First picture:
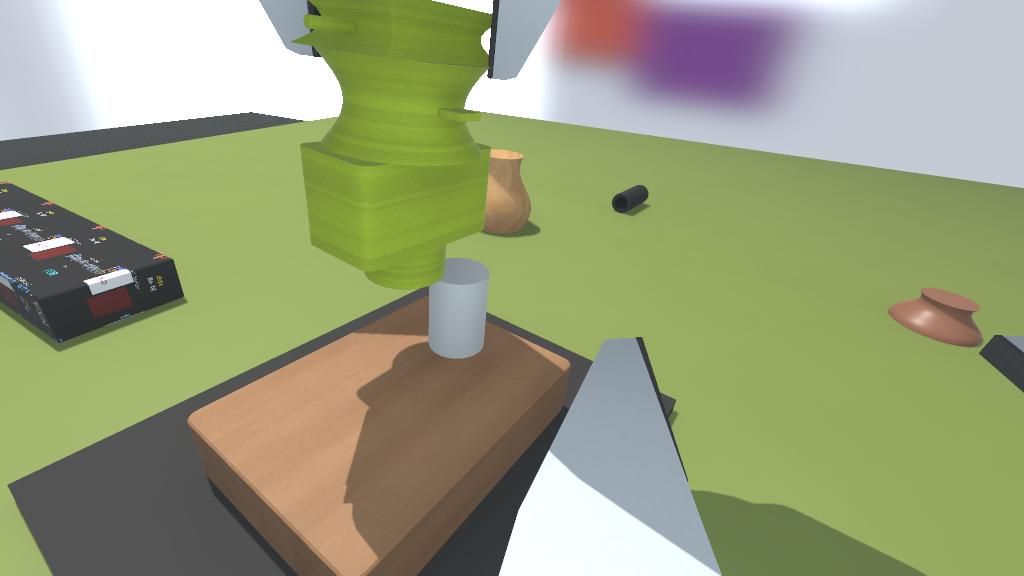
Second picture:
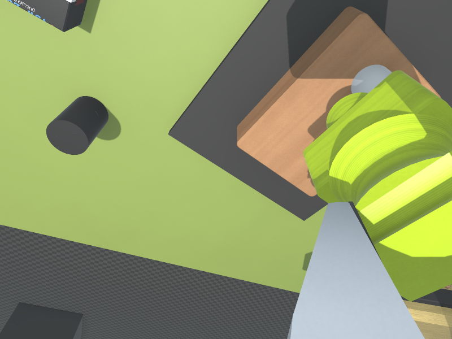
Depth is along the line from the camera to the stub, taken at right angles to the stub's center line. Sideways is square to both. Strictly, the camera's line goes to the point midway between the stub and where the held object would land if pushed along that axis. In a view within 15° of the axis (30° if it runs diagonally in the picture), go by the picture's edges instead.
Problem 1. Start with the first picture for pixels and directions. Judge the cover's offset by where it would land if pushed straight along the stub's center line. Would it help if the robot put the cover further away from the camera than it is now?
Yes
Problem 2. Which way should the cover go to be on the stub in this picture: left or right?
right
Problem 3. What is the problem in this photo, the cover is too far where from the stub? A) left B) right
A
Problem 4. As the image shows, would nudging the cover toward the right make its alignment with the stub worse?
No
